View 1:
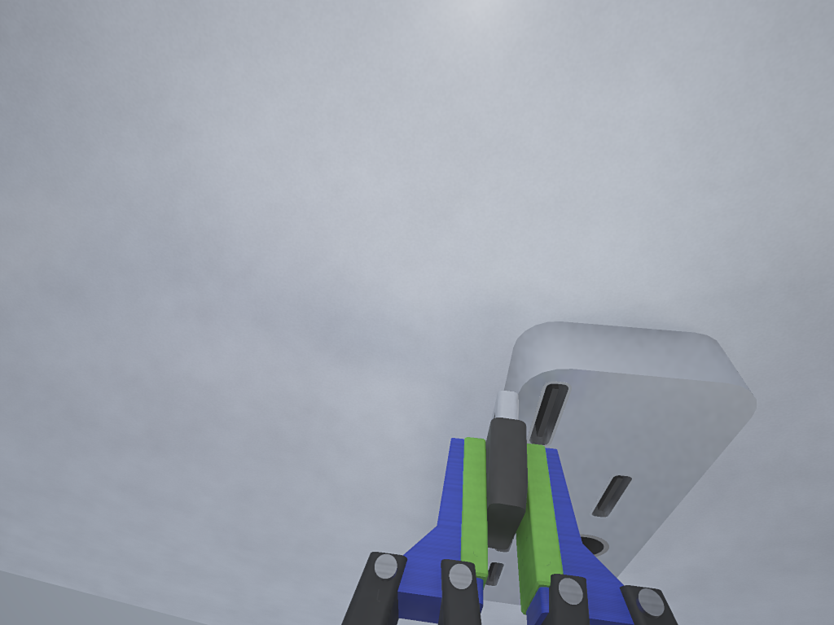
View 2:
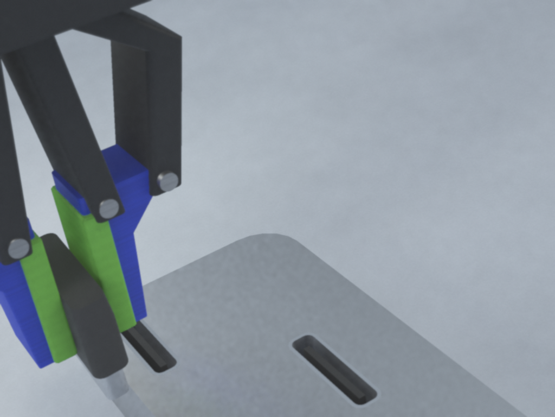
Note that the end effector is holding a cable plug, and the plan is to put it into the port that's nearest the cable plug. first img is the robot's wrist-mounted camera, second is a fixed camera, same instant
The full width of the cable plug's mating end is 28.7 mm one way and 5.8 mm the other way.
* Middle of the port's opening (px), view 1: [547, 416]
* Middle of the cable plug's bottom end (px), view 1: [501, 418]
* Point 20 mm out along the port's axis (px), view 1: [557, 478]
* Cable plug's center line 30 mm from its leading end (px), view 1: [499, 522]
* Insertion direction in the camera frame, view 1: [0.12, -0.62, 0.78]
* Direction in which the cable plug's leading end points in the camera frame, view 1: [0.16, -0.68, 0.71]
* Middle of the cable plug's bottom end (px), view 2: [95, 362]
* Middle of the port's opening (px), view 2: [142, 340]
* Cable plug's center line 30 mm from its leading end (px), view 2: [64, 274]
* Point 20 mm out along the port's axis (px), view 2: [125, 278]
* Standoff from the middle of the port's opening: 1.5 mm
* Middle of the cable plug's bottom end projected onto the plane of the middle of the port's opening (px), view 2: [96, 367]
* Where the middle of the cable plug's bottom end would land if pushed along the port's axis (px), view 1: [501, 414]
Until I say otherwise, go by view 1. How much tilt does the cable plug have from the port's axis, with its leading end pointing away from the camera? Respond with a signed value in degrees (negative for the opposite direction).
-4
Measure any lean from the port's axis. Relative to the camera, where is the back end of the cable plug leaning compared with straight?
Away from the camera
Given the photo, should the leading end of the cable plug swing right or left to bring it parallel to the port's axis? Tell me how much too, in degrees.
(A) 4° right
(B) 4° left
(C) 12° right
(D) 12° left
B
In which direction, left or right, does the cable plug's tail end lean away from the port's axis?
Left
